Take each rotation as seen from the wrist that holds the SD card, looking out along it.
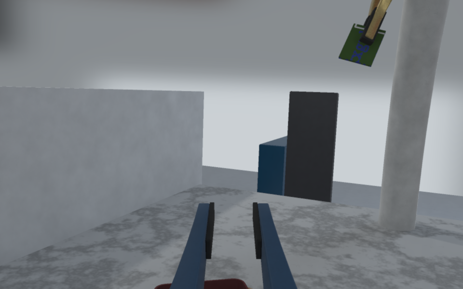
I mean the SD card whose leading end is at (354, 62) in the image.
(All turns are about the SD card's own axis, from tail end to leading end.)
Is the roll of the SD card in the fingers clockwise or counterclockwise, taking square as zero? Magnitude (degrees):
20 degrees clockwise
